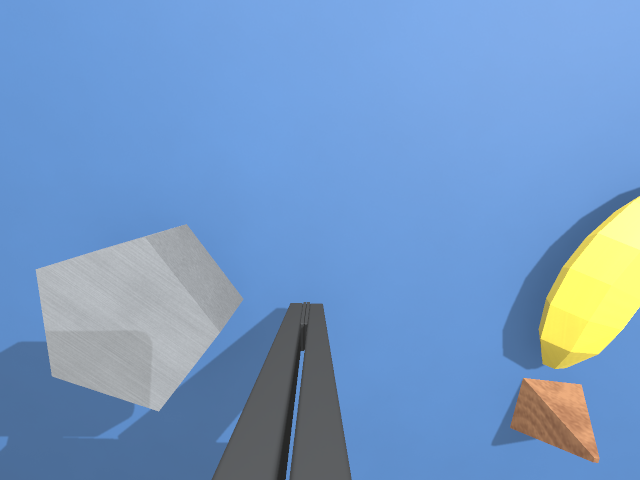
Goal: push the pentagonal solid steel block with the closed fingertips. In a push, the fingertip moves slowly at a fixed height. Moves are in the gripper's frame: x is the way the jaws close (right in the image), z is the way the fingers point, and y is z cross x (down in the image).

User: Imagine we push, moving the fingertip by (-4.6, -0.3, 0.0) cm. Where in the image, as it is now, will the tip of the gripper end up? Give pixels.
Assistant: (217, 307)

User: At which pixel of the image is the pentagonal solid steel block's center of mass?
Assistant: (147, 310)

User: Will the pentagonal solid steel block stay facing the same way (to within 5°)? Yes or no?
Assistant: Yes
